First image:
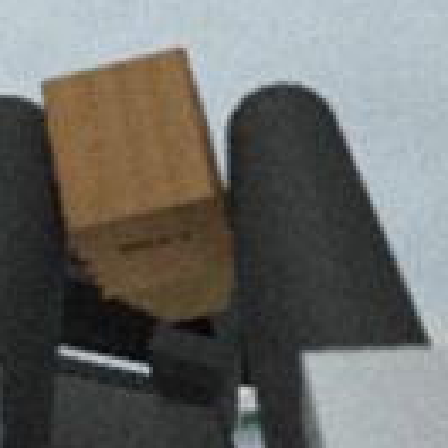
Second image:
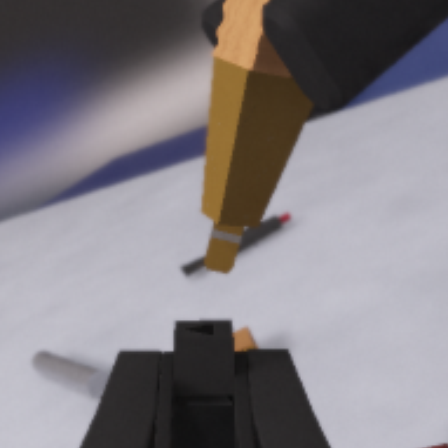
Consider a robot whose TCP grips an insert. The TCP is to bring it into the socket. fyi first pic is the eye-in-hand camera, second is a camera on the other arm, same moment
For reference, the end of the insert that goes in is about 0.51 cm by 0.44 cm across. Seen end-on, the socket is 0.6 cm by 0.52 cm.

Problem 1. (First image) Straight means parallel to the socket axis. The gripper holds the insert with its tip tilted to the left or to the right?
The tip is tilted to the right.
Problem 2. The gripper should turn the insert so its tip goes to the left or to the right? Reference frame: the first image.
So the tip goes to the left.
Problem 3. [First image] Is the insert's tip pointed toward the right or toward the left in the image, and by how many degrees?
Toward the right, 7°
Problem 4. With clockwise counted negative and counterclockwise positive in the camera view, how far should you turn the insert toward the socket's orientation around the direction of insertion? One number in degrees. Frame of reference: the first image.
-28°
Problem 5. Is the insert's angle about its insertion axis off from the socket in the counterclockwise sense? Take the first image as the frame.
Yes.
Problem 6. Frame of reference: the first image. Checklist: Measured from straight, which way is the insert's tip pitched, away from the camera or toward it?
The tip is pitched 13° away from the camera.
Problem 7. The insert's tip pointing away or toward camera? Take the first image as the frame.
away
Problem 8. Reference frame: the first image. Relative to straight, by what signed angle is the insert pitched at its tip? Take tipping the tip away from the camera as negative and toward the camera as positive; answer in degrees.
-13°
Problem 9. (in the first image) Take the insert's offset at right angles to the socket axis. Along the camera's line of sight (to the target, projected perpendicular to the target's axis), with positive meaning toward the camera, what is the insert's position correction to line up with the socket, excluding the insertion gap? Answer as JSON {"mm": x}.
{"mm": -2.5}
